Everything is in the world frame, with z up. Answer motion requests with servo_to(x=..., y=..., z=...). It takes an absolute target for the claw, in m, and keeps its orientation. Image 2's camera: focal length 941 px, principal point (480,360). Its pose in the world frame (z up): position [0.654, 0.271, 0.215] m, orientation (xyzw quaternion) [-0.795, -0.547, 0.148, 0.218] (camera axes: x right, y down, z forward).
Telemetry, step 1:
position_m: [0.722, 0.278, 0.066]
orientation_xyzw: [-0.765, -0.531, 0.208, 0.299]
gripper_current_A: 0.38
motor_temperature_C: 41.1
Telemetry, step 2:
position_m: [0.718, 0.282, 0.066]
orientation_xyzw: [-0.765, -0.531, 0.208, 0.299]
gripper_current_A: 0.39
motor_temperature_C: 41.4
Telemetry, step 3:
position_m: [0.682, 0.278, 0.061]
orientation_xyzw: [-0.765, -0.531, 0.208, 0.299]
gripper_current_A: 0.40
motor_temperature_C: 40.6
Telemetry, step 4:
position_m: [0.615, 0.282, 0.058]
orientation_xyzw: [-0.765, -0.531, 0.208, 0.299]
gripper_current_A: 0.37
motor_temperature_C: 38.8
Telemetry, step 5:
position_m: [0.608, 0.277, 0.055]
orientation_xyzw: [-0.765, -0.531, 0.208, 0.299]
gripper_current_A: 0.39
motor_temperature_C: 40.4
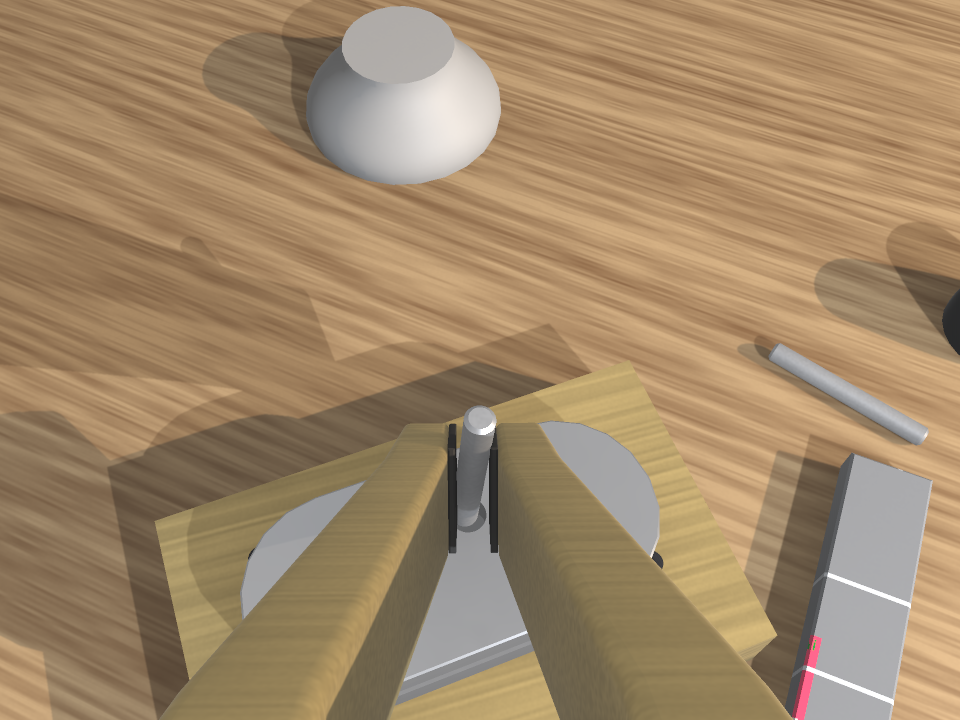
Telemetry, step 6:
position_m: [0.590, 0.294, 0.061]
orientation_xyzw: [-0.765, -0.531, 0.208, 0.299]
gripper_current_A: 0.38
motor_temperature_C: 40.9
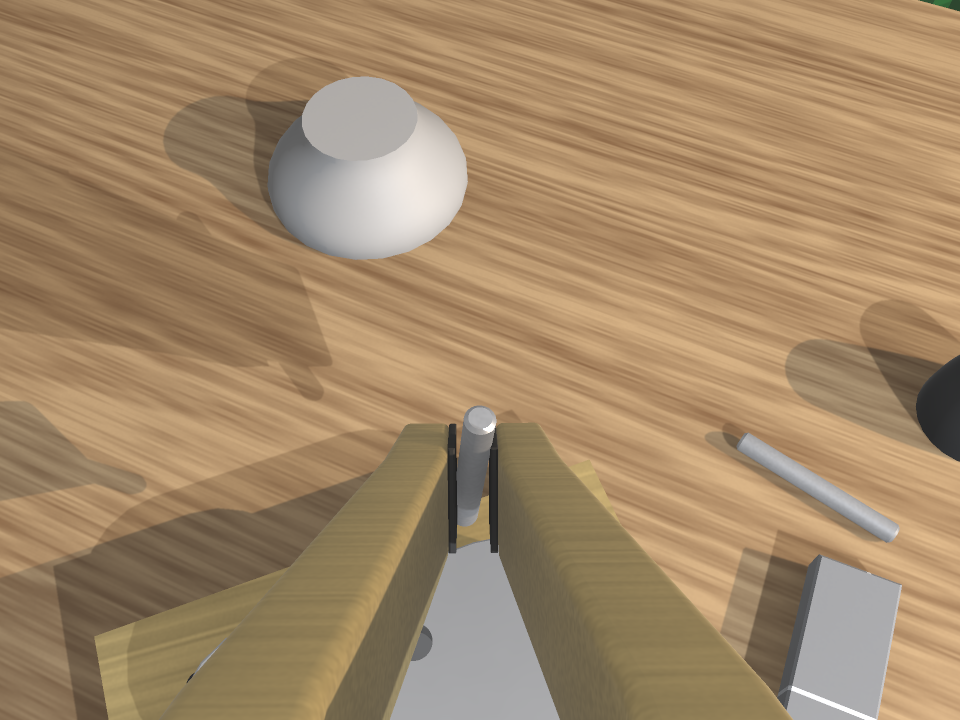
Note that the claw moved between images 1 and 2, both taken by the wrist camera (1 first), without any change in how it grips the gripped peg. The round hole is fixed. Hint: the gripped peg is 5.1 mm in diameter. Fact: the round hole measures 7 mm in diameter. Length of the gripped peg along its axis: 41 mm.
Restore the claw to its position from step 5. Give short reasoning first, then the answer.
Now at [0.590, 0.294, 0.061]
Move by [0.018, -0.017, -0.006]
x: 0.590 + 0.018 = 0.608
y: 0.294 - 0.017 = 0.277
z: 0.061 - 0.006 = 0.055
Answer: servo_to(x=0.608, y=0.277, z=0.055)

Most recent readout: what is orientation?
[-0.765, -0.531, 0.208, 0.299]
